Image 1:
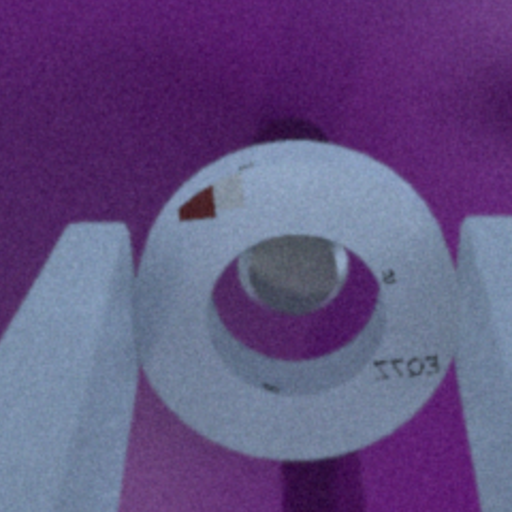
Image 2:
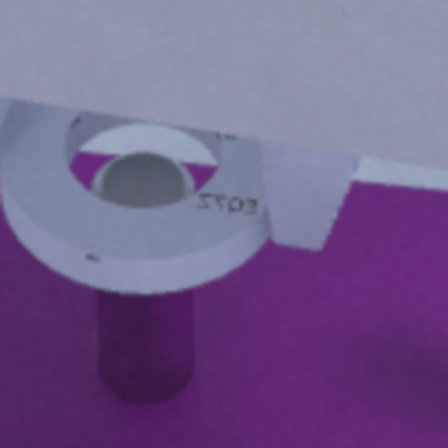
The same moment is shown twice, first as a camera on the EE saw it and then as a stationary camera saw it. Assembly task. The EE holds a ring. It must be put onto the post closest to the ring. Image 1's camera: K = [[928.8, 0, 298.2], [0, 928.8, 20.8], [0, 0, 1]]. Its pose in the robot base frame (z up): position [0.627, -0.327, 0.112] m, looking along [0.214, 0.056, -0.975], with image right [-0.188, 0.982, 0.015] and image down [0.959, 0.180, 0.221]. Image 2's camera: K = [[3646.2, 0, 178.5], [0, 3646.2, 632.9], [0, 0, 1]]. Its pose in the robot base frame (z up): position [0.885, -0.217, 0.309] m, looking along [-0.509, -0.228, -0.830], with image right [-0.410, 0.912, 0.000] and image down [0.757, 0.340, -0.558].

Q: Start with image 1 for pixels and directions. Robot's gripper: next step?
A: It's lined up and straight, so push it straight on.
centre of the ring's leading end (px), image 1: (295, 286)
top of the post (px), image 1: (292, 271)
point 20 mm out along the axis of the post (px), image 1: (295, 405)
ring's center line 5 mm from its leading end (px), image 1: (296, 315)
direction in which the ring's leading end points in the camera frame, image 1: [-0.02, -0.22, 0.97]
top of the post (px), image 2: (143, 183)
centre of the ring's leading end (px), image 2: (143, 183)
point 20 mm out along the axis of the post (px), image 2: (141, 45)
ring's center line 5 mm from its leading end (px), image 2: (143, 149)
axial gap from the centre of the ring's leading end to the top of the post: 1.2 mm
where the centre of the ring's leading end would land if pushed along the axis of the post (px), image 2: (143, 190)
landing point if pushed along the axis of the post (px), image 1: (295, 279)
